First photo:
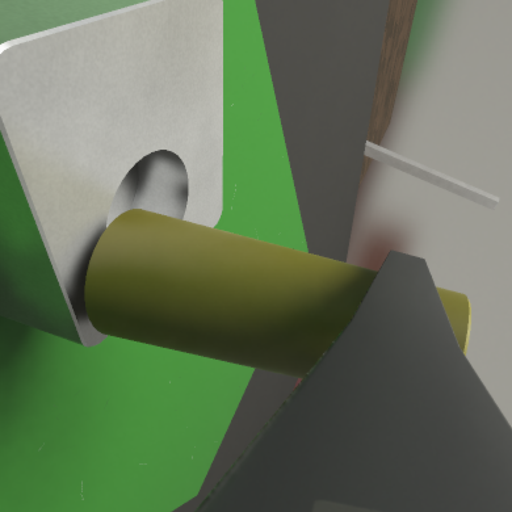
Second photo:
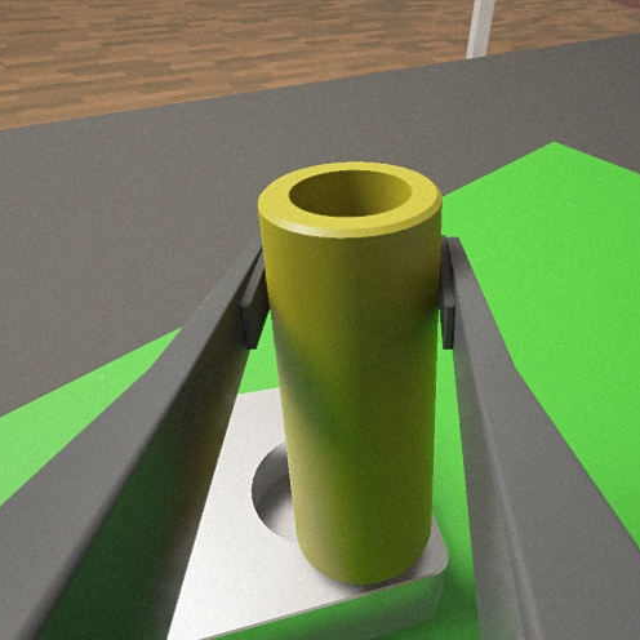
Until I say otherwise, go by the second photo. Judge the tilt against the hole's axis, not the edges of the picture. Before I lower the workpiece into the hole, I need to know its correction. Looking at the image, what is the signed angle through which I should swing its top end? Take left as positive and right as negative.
-6°
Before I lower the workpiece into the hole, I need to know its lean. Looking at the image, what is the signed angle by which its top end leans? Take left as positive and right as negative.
6°
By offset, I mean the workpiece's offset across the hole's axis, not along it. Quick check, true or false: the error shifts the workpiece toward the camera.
True
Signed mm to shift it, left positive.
13.2 mm
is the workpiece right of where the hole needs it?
yes
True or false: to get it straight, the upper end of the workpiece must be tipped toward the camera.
True
